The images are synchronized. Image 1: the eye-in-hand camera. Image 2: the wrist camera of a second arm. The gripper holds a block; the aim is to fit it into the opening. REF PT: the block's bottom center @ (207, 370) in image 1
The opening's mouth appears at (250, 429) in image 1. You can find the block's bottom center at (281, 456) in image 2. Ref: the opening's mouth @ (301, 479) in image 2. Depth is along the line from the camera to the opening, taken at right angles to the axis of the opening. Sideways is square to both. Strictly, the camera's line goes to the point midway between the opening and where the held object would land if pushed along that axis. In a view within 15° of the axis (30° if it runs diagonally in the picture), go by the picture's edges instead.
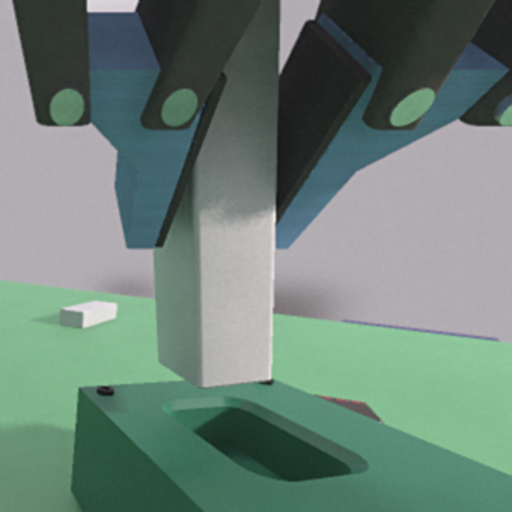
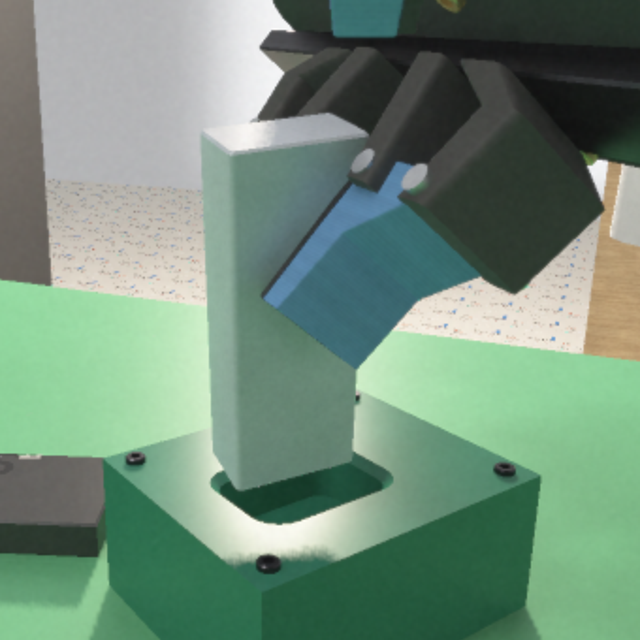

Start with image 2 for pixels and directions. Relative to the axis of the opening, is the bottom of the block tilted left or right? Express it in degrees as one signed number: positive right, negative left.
0.5
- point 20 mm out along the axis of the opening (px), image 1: (271, 339)
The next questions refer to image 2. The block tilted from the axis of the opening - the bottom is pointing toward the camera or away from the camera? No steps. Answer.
away
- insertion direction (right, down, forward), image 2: [0.00, 0.95, 0.31]
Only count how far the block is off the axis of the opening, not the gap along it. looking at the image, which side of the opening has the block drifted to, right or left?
left
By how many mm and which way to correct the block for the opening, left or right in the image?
4 mm right
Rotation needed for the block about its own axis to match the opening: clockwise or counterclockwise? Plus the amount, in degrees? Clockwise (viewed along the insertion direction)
counterclockwise, 13.1 degrees
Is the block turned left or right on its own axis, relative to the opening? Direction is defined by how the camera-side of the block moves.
left
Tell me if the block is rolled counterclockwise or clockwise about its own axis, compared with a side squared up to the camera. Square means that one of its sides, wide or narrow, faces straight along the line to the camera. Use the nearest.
counterclockwise
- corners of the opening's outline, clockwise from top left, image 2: (210, 479), (326, 441), (393, 479), (272, 524)
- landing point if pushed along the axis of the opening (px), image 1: (199, 412)
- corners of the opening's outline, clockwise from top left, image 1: (162, 403), (239, 398), (368, 464), (267, 477)
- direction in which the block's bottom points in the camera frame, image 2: [0.02, 0.88, 0.47]
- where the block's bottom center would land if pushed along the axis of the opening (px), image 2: (280, 503)
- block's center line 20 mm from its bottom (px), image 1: (205, 281)
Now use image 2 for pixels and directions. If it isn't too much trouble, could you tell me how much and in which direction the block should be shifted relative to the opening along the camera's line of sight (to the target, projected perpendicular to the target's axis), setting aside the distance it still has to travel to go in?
10 mm away from the camera
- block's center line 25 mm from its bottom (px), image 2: (282, 348)
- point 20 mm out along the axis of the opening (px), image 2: (304, 393)
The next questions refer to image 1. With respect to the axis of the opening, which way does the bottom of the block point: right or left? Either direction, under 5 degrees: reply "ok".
right
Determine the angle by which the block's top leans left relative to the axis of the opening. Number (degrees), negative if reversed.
9.9
